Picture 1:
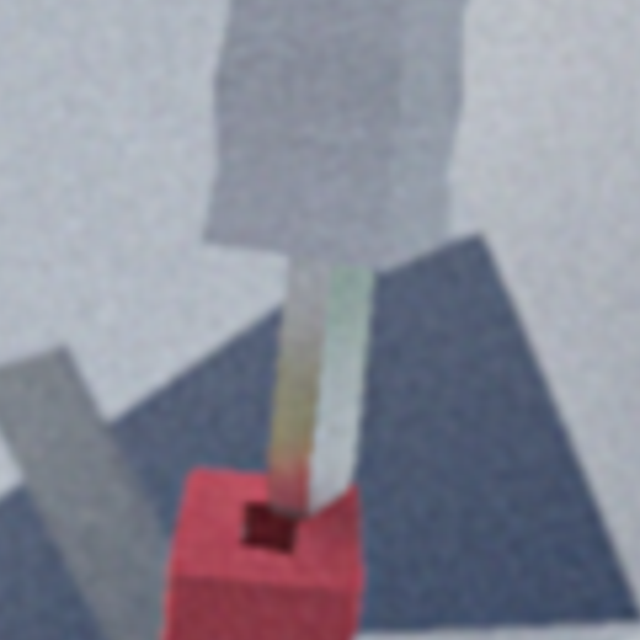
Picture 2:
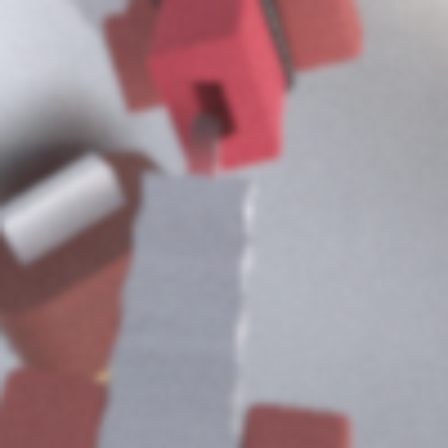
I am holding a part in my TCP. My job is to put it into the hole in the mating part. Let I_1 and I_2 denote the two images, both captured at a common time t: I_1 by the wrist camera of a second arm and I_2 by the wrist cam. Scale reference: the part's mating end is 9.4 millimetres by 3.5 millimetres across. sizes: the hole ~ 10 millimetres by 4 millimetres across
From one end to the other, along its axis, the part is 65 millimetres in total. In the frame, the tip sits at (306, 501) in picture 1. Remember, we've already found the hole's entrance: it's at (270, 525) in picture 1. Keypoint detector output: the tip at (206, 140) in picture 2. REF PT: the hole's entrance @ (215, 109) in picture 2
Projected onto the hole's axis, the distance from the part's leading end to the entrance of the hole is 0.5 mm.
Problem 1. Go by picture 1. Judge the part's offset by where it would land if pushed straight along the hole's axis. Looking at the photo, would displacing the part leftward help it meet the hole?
Yes
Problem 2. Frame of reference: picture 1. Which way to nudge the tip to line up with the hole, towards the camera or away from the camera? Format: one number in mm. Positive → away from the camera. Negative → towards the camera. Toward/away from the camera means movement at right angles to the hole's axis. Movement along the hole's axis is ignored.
-3.7
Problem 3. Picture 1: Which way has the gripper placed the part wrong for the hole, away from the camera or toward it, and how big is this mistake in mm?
Away from the camera, 3.7 mm.
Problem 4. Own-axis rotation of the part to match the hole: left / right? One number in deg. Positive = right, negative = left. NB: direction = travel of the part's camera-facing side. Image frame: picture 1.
20
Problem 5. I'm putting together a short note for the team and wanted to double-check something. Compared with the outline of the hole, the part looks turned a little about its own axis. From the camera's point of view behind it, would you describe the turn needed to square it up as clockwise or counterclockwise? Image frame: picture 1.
Counterclockwise
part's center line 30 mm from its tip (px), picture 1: (346, 74)
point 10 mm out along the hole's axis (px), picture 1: (282, 387)
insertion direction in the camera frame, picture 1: [-0.06, 0.94, 0.33]
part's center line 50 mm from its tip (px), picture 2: (173, 425)
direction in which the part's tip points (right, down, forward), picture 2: [0.13, -0.59, 0.80]
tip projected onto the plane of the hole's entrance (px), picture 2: (206, 138)
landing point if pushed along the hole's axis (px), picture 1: (305, 508)
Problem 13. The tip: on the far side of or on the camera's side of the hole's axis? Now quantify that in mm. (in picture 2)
far side, 4.3 mm
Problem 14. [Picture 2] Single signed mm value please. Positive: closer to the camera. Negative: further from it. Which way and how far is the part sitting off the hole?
-4.3
